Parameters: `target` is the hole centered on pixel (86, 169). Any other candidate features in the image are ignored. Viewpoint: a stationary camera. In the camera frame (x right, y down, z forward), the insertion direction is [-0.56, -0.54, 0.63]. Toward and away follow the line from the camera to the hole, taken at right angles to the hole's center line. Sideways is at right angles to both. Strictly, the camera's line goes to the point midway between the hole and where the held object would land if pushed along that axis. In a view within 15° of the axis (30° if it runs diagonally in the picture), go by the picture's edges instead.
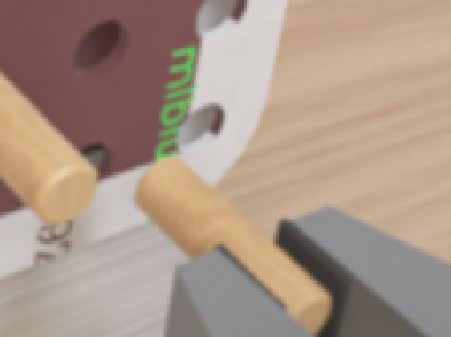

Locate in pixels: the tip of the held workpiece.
[157, 180]
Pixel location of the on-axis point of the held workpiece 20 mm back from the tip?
[244, 264]
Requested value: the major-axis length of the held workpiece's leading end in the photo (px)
56
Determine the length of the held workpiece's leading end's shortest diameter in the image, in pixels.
30
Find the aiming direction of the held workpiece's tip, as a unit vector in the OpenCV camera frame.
[-0.59, -0.56, 0.58]
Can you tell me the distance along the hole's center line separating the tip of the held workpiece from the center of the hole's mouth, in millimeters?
16.6
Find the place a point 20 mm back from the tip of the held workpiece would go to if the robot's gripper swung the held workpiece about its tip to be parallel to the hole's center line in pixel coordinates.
[240, 262]
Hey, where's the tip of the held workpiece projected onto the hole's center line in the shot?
[147, 231]
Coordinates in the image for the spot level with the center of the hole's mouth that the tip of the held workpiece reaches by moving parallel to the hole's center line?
[94, 119]
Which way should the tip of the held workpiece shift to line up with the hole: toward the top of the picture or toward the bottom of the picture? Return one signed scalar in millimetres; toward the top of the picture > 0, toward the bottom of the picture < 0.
-6.4
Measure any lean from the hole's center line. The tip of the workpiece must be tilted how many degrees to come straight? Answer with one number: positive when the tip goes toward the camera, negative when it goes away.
-3°
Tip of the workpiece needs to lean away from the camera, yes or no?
Yes
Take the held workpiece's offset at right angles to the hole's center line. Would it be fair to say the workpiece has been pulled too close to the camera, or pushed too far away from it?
pulled
